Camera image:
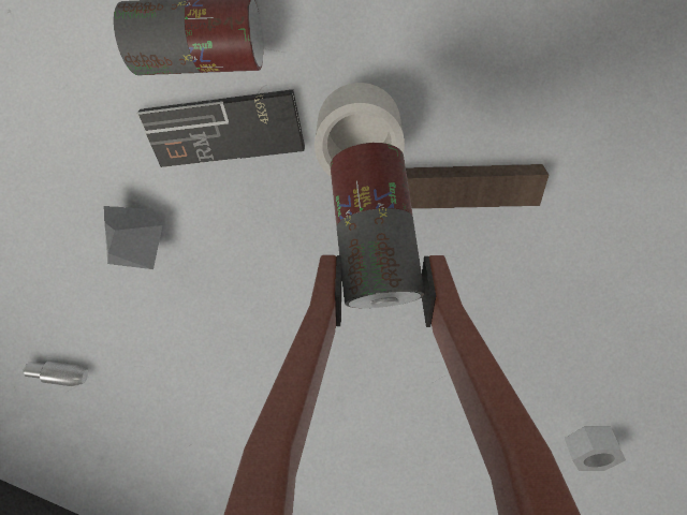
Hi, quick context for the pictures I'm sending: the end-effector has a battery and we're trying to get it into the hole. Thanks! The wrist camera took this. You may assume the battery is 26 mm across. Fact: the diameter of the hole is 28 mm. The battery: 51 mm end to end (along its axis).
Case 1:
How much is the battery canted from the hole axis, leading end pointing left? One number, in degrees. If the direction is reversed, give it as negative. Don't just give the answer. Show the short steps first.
Leading end at (366, 161)
50 mm back along its center line: (384, 300)
If it were straight, that would be at (370, 252)
The difference has a component of 14.5 px right
At about 3.38 px/mm, that's 14.5 / 3.38 = 4.3 mm
Its back end leans asin(4.3 / 50) = 5° that way, so its leading end points left
=> +5
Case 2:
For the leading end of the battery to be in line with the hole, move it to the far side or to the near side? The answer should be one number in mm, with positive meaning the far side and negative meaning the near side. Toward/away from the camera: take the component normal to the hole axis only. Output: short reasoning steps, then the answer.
Leading end at (366, 161), hole at (359, 147)
Gap along the axis ≈ 38.1 mm
Pushed straight in, it lands at (364, 116)
Its miss has a component of 30.8 px to the near side
Scale that way ≈ 2.24 px/mm
Offset = 30.8 / 2.24 = 13.7 mm
=> +13.7
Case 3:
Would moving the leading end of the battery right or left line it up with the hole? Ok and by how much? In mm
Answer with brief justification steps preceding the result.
Leading end at (366, 161), hole at (359, 147)
Gap along the axis ≈ 38.1 mm
Pushed straight in, it lands at (364, 116)
Its miss has a component of 6.4 px right
Scale that way ≈ 2.37 px/mm
Offset = 6.4 / 2.37 = 2.7 mm
=> 2.7 mm left
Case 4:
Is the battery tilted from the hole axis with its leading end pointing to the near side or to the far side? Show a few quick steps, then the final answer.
If it were straight, the battery would be seen about 29° from end-on
It's seen about 62° from end-on
Its back end leans 62 - 29 = 33° to the far side, so its leading end points to the near side
=> near side
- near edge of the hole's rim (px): (358, 115)
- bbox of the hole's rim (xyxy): [326, 115, 391, 175]
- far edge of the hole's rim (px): (360, 175)
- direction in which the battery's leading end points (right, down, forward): [-0.10, -0.96, 0.26]
